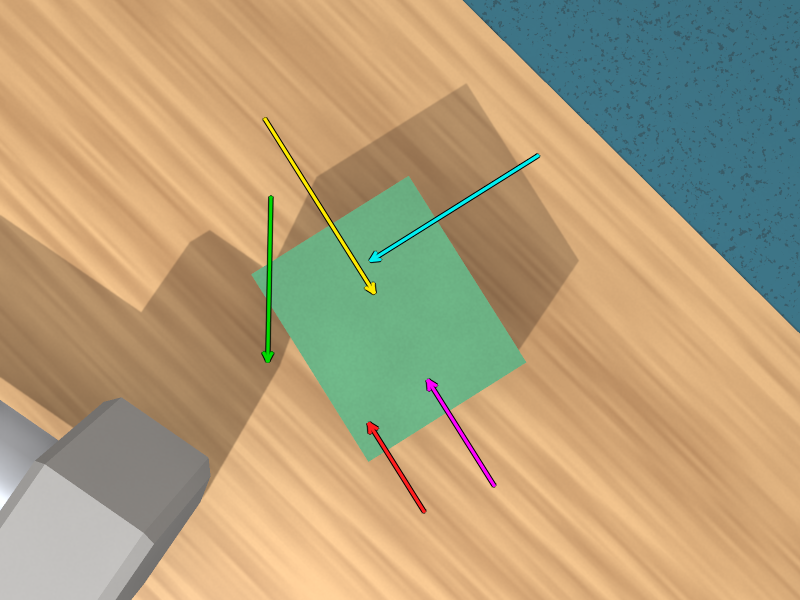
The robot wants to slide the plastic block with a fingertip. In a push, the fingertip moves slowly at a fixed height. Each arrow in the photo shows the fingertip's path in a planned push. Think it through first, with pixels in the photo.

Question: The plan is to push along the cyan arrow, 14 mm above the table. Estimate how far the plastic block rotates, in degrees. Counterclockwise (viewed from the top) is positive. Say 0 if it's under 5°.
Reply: Center of mass: (389, 318)
Path: (537, 155) to (371, 260)
Looking along the push, its line passes 15 mm right of the center of mass.
Pushing on the right turns it counterclockwise.
Answer: 28
